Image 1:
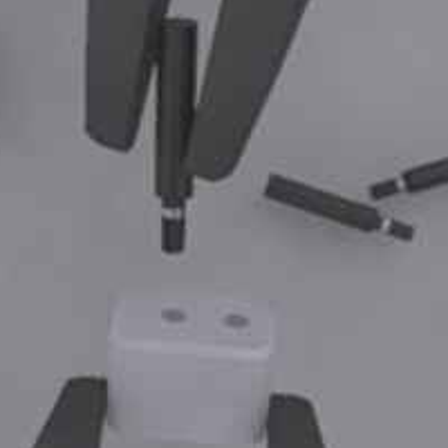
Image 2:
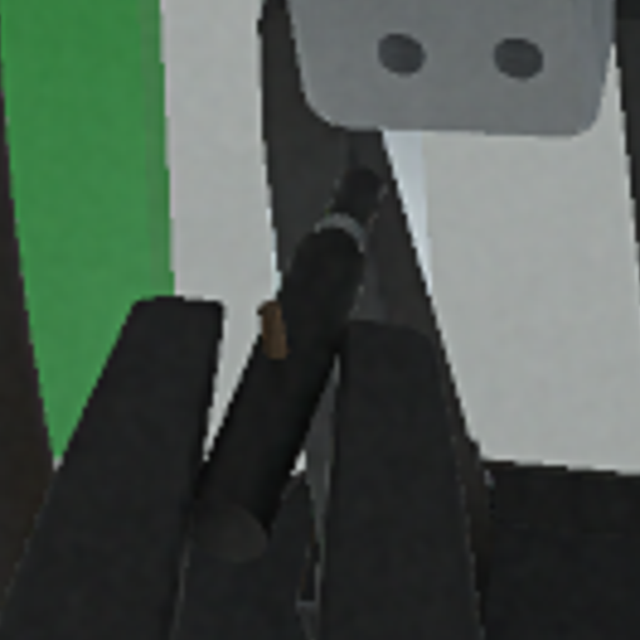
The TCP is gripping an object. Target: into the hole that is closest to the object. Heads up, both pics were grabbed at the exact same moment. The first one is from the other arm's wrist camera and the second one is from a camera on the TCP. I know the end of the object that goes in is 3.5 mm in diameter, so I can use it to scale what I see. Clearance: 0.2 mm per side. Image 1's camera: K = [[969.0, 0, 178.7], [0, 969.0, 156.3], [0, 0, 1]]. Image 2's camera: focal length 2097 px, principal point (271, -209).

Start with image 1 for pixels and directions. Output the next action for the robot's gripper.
Tilt the object's tail end 2 deg to the right, pivoting on its tip. Shift the object 0.8 mm to the right and 2.7 mm away from the viewer. Then guide it straight in.
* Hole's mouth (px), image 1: (174, 315)
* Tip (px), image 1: (172, 249)
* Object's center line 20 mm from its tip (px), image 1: (175, 116)
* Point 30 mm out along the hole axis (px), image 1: (187, 127)
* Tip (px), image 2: (362, 183)
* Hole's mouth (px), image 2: (400, 54)
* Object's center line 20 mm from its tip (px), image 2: (285, 376)
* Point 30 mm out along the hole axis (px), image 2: (311, 326)
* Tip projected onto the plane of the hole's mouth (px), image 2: (395, 80)
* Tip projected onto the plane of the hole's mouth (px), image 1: (167, 324)
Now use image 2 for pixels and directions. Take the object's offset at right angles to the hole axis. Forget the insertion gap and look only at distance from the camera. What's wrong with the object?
Too far from the camera.
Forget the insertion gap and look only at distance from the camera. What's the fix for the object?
Move it toward the camera.
